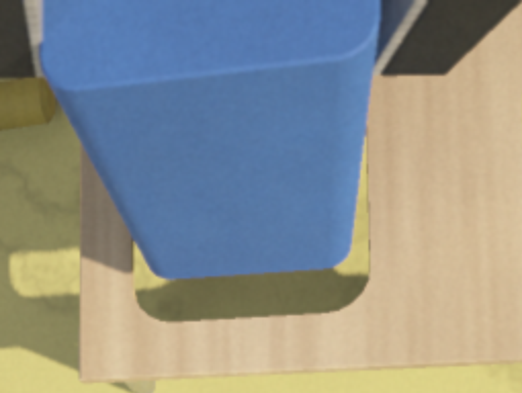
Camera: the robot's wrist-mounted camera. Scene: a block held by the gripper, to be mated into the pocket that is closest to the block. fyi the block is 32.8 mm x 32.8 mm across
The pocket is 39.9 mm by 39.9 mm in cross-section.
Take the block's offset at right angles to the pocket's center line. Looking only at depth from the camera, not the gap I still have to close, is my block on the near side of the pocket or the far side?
It's on the far side.

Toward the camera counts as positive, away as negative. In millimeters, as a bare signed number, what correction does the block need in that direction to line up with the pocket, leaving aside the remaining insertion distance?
2
